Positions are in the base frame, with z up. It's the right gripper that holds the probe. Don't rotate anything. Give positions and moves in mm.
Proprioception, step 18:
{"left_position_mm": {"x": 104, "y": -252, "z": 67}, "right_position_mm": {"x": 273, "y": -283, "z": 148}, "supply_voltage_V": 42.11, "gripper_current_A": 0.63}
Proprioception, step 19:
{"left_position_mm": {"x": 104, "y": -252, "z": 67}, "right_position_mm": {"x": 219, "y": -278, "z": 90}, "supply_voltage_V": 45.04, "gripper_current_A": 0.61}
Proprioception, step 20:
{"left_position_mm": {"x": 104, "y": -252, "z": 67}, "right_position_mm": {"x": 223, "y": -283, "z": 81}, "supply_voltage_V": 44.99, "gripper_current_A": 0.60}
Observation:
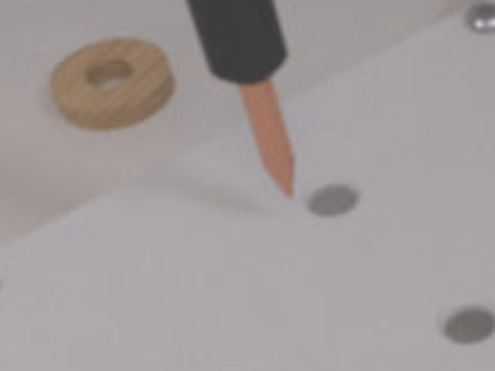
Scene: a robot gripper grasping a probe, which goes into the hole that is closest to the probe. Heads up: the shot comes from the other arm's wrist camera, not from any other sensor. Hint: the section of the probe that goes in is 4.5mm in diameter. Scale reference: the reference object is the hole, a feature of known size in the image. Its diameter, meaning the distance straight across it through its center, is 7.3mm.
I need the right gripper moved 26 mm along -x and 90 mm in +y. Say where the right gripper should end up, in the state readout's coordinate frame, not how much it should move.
{"x": 197, "y": -193, "z": 81}

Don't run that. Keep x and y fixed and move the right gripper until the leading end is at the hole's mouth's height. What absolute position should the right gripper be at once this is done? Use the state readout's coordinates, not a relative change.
{"x": 223, "y": -283, "z": 76}

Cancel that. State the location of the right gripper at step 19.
{"x": 219, "y": -278, "z": 90}

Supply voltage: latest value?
44.99 V
